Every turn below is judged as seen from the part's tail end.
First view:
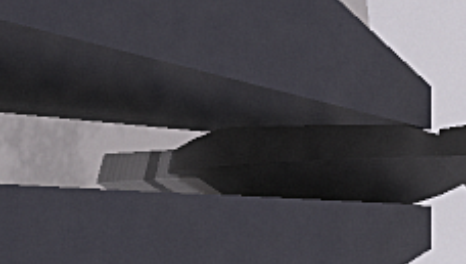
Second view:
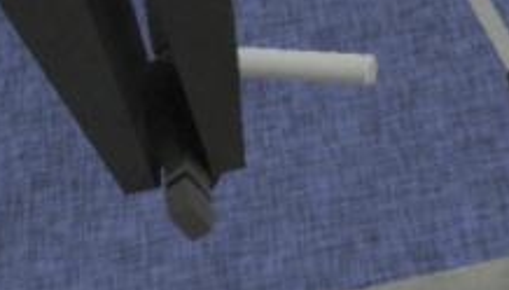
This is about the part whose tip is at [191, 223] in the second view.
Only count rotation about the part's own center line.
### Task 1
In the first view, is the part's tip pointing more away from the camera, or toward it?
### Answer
Away
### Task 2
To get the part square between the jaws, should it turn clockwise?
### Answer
No
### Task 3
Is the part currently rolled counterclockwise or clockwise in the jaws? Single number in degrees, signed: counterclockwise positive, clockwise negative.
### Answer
-22
